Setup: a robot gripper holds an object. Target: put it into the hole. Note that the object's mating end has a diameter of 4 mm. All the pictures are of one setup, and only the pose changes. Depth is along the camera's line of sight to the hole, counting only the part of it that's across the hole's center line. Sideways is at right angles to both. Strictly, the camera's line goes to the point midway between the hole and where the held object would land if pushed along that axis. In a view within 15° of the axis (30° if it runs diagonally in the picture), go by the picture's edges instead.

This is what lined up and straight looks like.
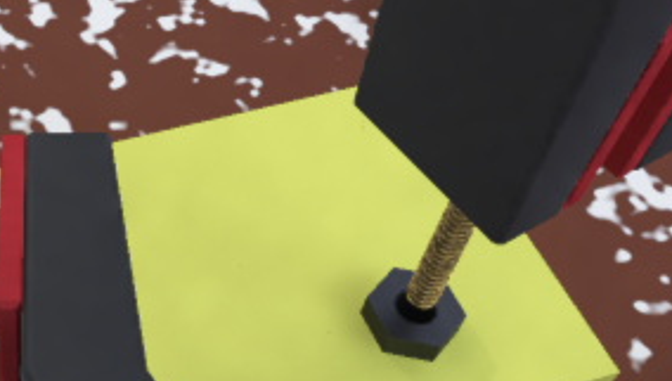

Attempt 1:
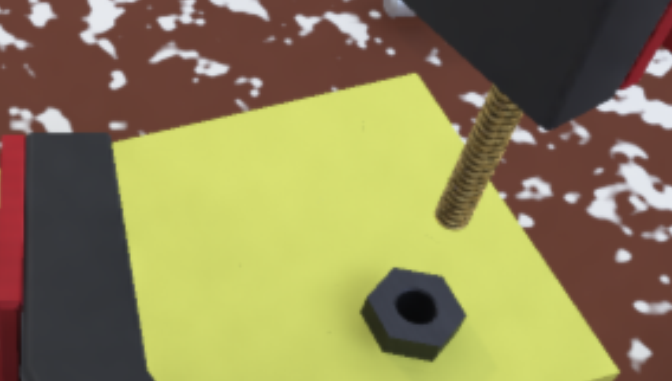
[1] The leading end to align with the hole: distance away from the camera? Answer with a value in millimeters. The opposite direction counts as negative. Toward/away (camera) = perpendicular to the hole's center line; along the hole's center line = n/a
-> 1.3
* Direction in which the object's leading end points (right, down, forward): [-0.02, 0.59, 0.81]

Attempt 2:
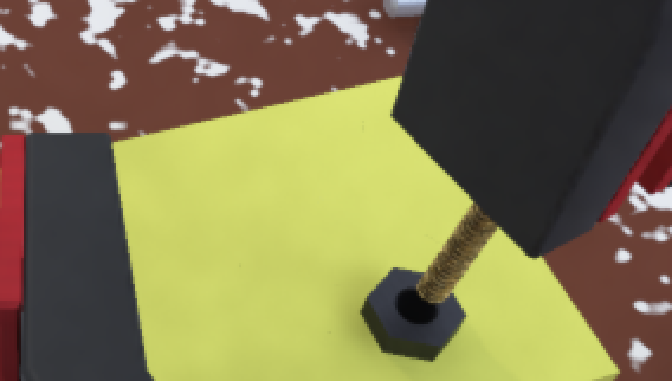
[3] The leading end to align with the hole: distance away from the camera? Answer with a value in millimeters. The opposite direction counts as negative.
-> -2.9
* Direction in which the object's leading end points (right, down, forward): [-0.09, 0.53, 0.84]

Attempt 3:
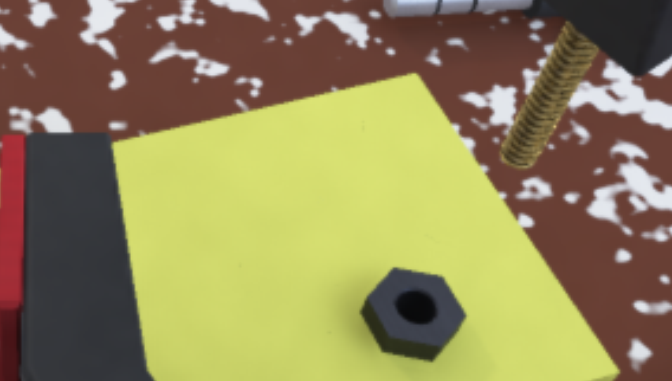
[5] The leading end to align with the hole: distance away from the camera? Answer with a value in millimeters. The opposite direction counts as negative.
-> -4.0
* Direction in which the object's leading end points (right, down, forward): [-0.02, 0.56, 0.83]

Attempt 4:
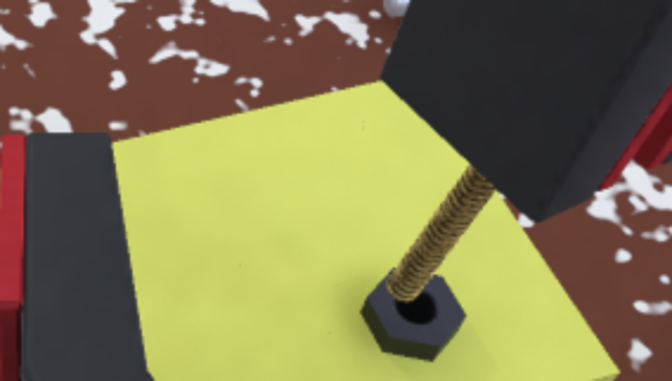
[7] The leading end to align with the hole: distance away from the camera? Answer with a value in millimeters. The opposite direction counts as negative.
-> 3.2
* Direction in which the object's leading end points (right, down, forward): [-0.17, 0.58, 0.80]

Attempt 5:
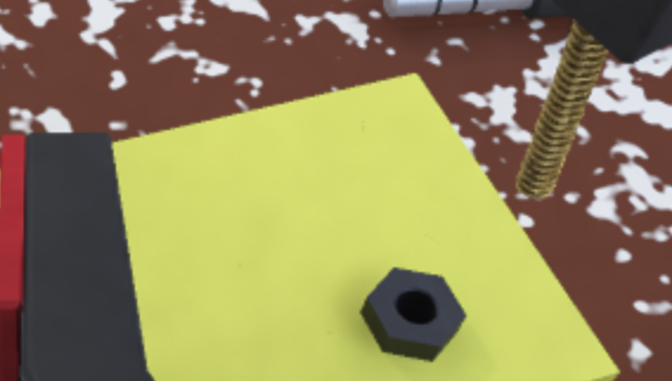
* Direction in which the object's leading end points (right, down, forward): [0.04, 0.65, 0.76]

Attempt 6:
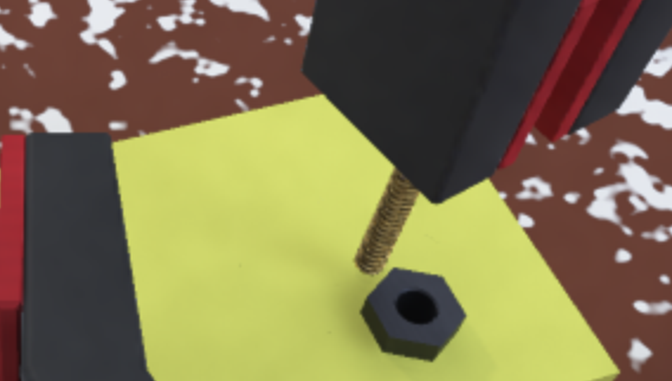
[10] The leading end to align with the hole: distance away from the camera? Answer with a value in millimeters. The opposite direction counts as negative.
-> -3.0
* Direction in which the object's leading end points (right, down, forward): [-0.05, 0.58, 0.81]

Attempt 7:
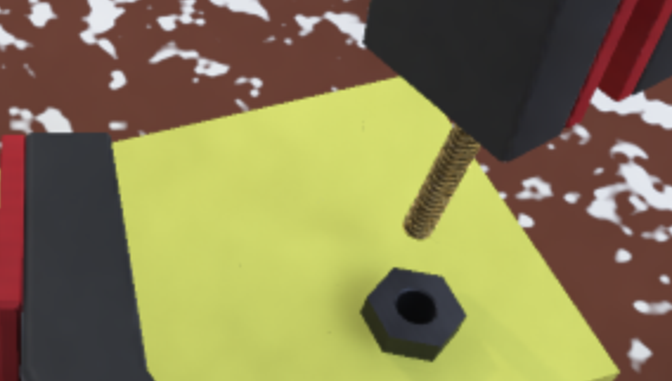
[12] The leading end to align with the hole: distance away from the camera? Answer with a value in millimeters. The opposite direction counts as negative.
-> -10.1
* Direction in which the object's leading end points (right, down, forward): [-0.06, 0.56, 0.83]
